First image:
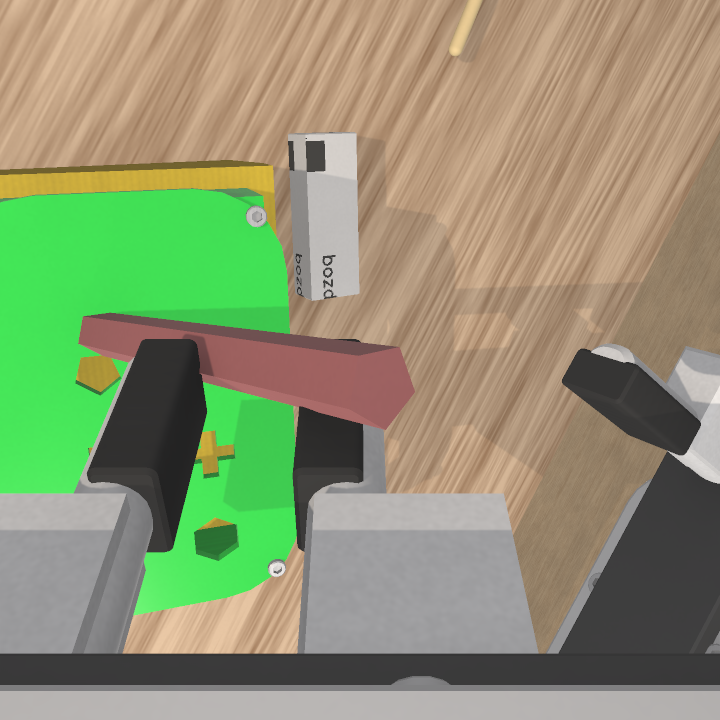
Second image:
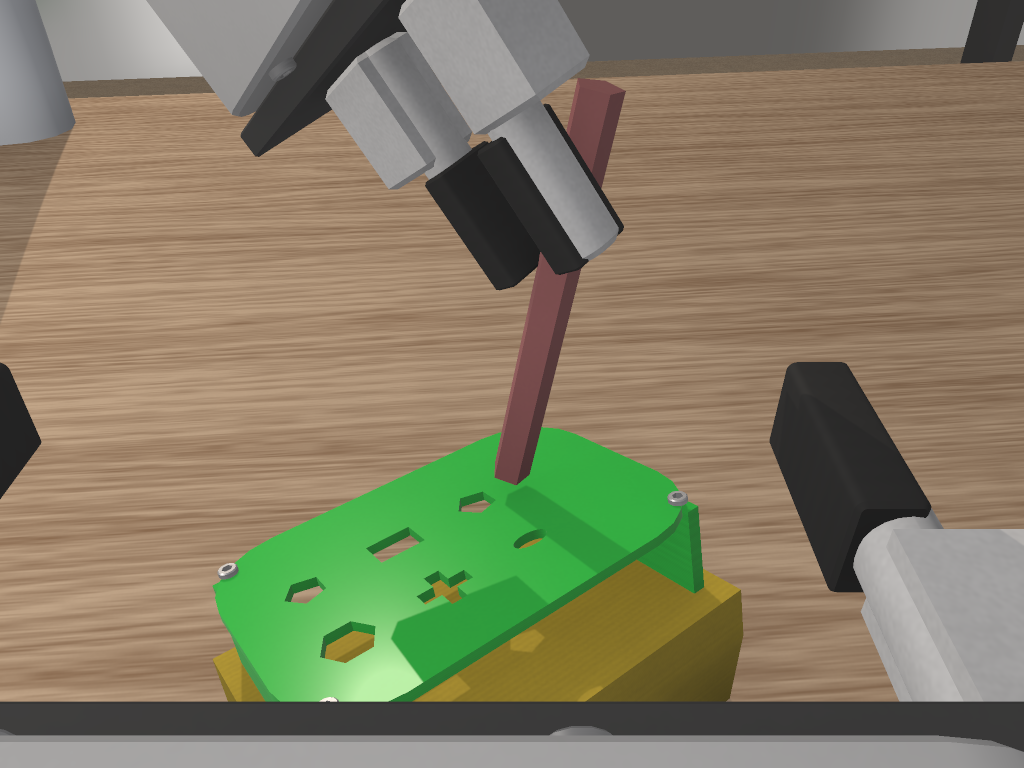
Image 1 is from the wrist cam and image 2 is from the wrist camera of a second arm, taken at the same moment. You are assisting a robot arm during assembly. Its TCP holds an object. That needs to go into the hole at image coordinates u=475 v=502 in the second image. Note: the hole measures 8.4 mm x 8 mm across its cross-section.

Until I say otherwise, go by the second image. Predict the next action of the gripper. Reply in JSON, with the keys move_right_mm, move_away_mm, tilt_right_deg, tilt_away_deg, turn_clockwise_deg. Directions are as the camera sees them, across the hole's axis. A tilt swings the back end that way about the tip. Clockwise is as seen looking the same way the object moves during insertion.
{"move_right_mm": -8.6, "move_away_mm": -3.1, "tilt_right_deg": -17, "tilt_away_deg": 14, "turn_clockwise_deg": 0}
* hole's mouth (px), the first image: [97, 374]
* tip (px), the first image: [99, 333]
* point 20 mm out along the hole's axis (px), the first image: [94, 410]
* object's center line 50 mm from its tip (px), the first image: [225, 357]
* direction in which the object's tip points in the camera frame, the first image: [-0.60, -0.09, 0.80]
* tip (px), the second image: [510, 472]
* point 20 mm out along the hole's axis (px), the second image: [458, 420]
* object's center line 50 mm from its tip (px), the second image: [557, 267]
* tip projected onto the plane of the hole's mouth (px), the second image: [513, 487]
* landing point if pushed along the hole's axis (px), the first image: [99, 327]
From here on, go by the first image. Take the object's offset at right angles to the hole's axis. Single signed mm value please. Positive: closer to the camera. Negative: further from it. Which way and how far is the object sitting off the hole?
9.1
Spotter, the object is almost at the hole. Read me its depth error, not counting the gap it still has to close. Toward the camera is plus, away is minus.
+9.1 mm
